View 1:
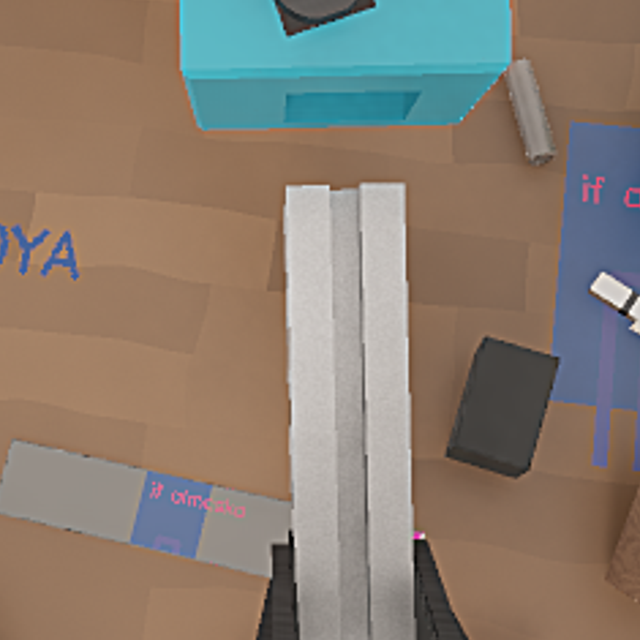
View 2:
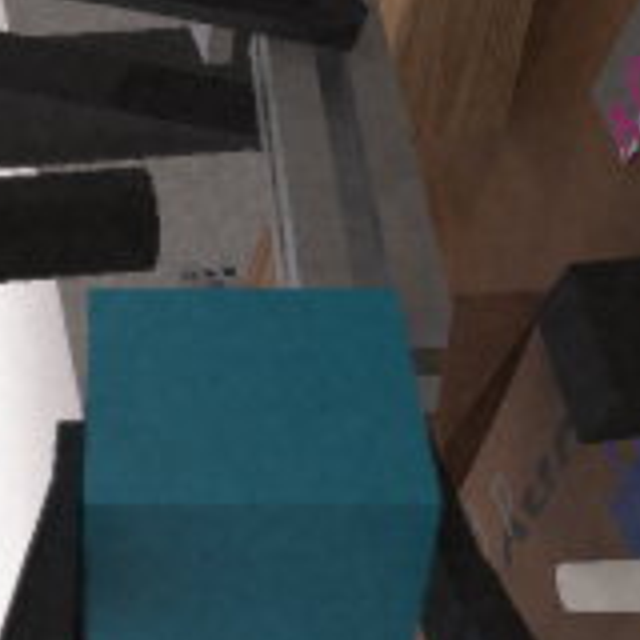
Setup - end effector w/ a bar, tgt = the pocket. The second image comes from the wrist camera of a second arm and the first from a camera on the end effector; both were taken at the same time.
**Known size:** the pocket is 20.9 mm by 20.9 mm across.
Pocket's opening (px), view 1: (349, 107)
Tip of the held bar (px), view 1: (340, 193)
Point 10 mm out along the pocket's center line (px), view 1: (350, 169)
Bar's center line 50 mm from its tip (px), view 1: (347, 473)
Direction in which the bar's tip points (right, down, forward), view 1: [-0.02, -1.00, 0.00]
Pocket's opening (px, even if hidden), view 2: (254, 427)
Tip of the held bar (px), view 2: (370, 361)
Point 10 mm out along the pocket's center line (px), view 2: (249, 372)
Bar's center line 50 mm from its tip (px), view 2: (331, 139)
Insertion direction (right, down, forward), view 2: [0.00, 0.61, -0.79]
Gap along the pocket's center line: 11 mm
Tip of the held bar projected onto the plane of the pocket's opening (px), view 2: (381, 425)
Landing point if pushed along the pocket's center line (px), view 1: (339, 129)
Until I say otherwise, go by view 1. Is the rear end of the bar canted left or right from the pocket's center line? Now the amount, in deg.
0 degrees
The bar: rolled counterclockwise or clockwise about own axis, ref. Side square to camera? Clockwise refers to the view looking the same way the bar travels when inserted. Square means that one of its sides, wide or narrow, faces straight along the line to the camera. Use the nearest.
Clockwise
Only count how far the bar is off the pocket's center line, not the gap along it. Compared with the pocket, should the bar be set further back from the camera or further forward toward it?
Further forward
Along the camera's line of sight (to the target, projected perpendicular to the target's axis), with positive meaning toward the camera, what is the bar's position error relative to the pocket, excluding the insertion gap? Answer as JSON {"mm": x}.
{"mm": -17}
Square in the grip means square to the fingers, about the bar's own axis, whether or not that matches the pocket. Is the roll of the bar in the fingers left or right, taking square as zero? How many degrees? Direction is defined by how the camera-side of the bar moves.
0 degrees
